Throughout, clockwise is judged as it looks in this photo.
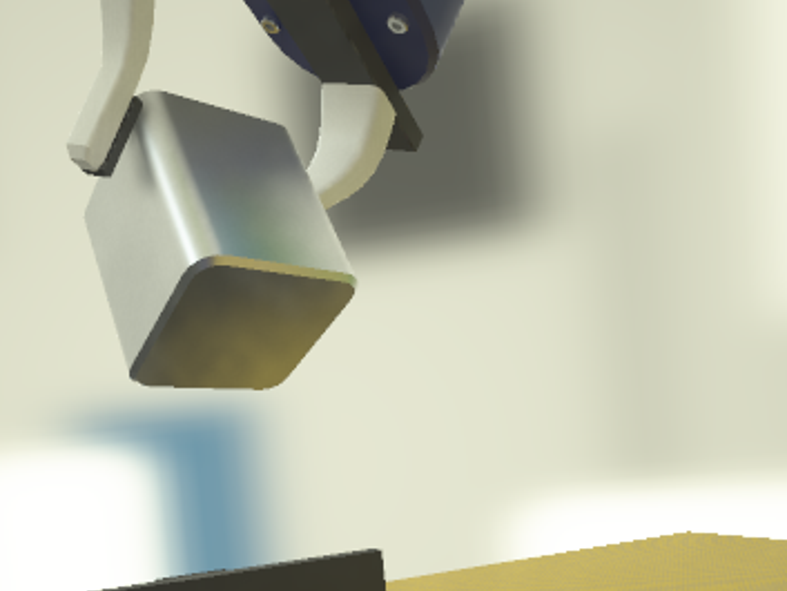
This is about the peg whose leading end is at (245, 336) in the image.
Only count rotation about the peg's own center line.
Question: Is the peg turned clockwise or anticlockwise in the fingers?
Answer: Anticlockwise

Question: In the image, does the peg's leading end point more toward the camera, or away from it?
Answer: Toward
